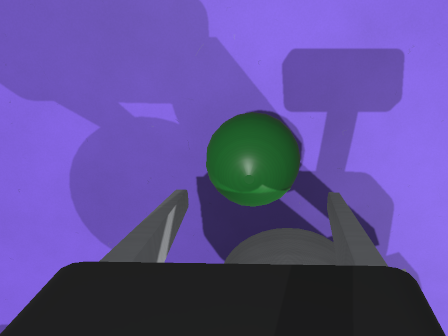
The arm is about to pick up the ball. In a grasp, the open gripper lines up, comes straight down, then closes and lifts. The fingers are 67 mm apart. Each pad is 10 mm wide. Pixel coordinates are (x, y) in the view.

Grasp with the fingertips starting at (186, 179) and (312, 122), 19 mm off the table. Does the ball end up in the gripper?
Yes
